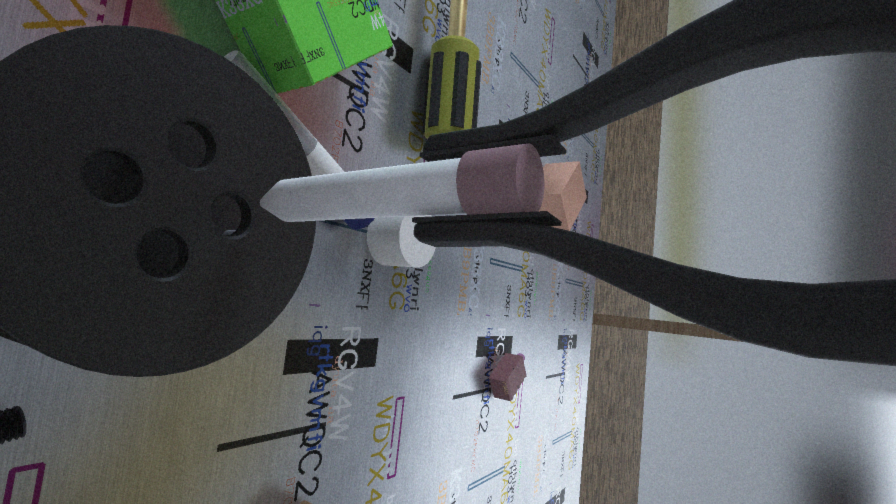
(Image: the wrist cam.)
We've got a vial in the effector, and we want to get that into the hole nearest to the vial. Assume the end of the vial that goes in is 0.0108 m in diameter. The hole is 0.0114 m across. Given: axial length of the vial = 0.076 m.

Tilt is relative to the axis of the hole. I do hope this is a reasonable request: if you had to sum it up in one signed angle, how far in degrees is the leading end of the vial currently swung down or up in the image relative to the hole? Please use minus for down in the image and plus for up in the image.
-2°

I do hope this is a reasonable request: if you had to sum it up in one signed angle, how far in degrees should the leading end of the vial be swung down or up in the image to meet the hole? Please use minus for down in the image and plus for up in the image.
+2°

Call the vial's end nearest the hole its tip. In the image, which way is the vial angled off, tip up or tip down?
Tip down

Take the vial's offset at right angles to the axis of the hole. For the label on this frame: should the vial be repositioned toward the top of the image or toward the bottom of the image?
Bottom

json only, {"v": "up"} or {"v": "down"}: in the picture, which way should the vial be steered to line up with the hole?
{"v": "down"}

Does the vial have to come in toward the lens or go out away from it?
in
